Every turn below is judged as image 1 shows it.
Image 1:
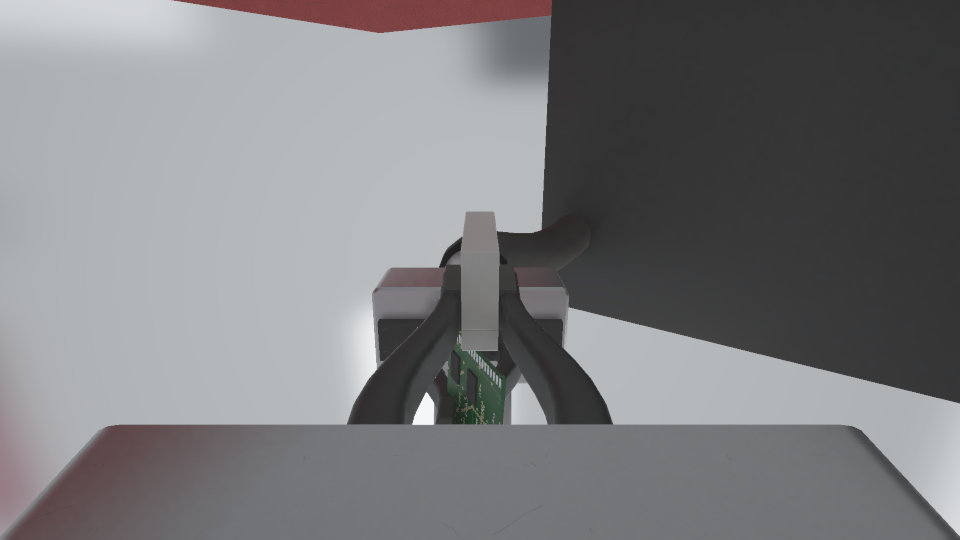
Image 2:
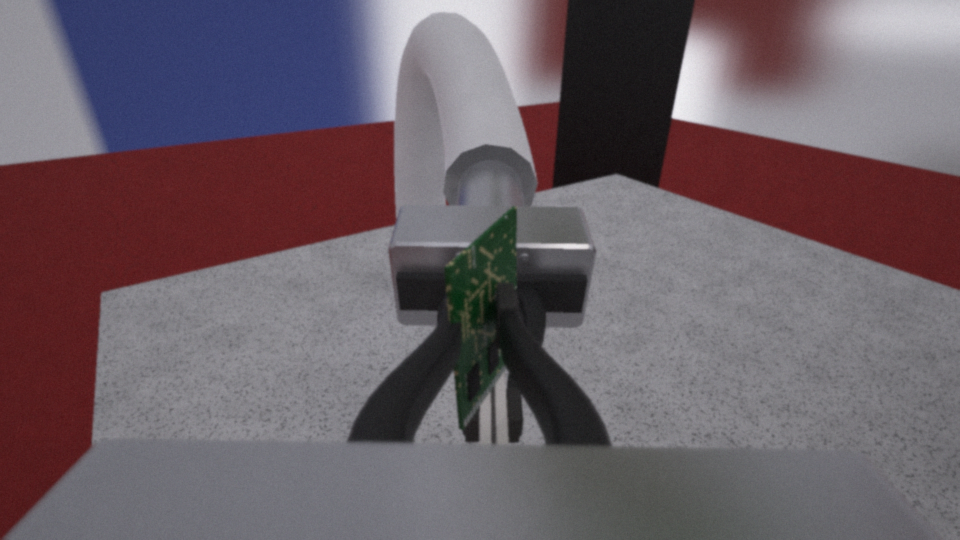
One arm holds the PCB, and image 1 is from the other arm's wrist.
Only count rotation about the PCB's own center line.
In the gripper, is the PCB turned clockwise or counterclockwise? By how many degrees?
Counterclockwise, 29°
